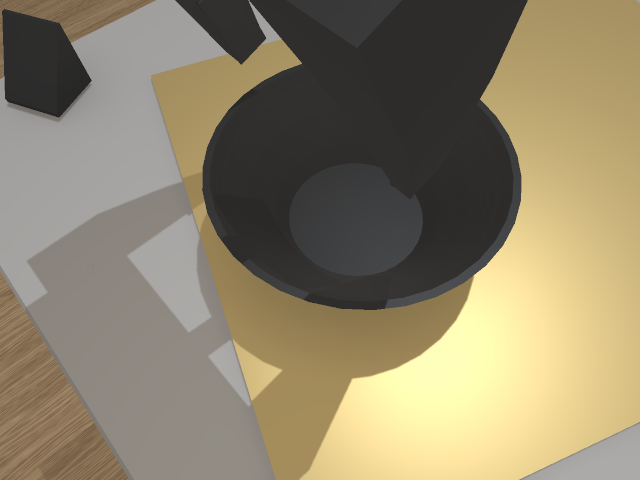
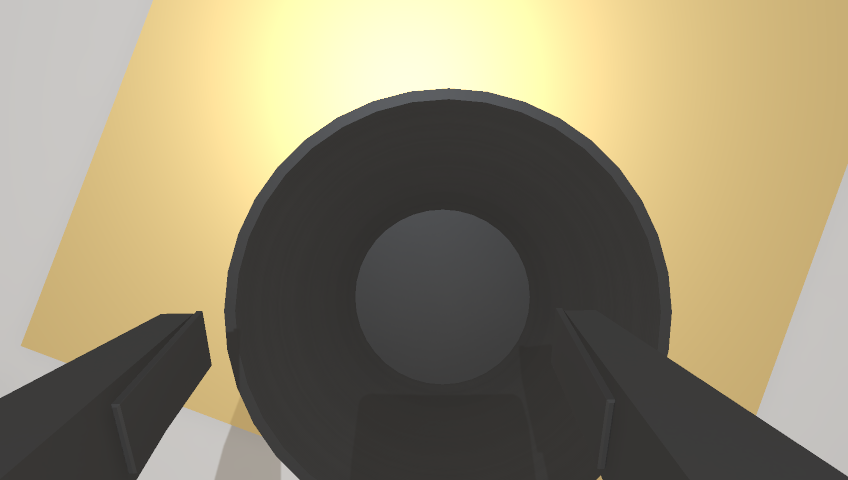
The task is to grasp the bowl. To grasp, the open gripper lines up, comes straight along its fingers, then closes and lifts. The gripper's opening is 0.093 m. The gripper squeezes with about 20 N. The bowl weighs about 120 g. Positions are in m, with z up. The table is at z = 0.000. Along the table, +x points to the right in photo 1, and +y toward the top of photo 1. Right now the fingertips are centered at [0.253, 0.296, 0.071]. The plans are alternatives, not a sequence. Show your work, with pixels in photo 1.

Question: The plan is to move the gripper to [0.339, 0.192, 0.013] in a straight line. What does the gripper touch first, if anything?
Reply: Path of the gripper's tip: [323, 105] to [534, 387]
Height above the table: 0.071 m to 0.013 m
After 0.121 m, a finger hits the bowl at [400, 277].
Answer: The bowl

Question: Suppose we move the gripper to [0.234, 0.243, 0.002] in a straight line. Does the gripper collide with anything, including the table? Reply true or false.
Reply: Path of the gripper's tip: [323, 105] to [288, 288]
Height above the table: 0.071 m to 0.002 m
After 0.027 m, a finger hits the bowl at [231, 118].
Answer: true
